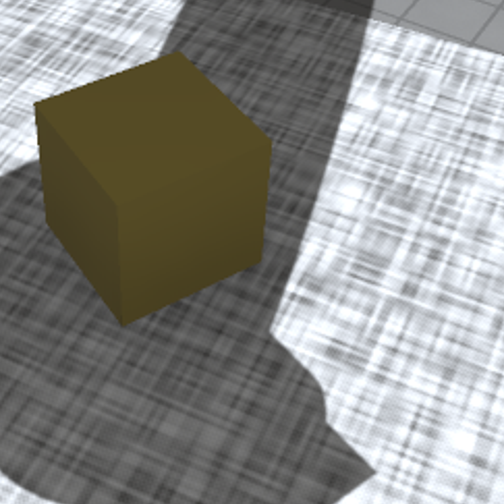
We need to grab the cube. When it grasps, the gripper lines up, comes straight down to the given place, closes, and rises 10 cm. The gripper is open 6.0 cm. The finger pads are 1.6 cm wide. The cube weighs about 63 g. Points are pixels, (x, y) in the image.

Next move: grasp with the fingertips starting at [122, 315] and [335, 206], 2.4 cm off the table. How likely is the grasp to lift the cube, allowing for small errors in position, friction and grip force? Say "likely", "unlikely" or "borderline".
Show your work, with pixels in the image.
Way in: clear.
Between the pads: nothing. They close 0.5 cm to the side of it.
Answer: unlikely
